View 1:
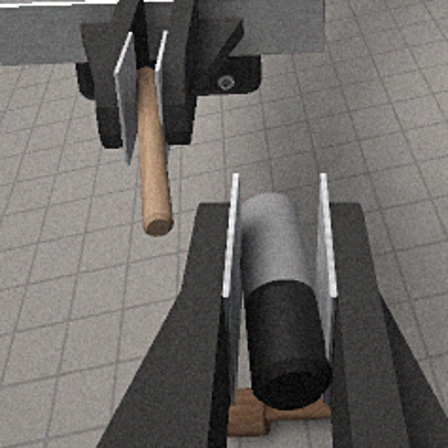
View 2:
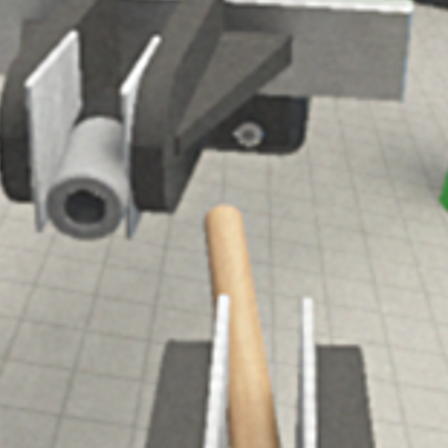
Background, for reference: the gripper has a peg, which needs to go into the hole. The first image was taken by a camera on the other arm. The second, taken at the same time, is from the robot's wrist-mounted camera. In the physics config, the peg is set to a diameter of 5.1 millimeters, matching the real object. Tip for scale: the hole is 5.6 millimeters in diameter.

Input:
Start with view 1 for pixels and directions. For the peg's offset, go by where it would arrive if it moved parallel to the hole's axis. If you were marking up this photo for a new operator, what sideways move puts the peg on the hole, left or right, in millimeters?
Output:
Right, 18.1 mm

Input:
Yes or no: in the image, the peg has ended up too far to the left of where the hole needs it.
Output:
Yes

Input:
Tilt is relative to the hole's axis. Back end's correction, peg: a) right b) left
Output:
a

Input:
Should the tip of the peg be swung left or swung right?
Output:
It should be swung left.

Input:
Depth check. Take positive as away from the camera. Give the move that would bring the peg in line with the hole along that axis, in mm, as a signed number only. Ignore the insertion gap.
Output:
-1.3

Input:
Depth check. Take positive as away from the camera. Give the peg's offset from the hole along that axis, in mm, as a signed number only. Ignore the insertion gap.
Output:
+1.3

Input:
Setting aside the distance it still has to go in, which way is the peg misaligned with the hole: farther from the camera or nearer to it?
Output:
Farther

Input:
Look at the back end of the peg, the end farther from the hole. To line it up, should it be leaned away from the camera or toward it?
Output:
Toward it
